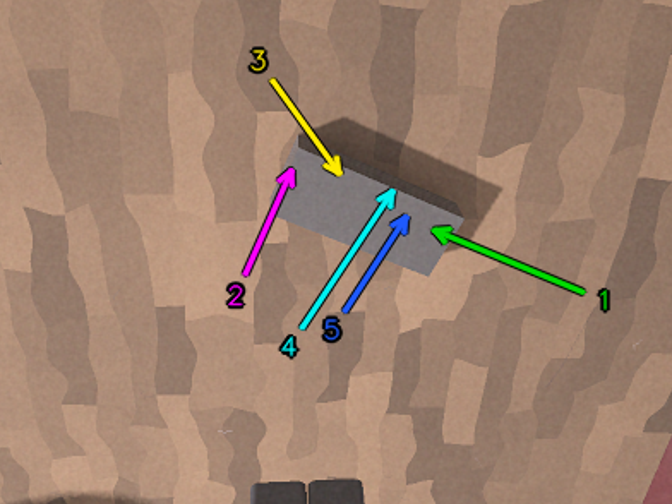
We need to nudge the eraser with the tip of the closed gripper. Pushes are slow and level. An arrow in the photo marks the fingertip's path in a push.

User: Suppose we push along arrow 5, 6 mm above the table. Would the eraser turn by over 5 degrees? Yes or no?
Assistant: Yes
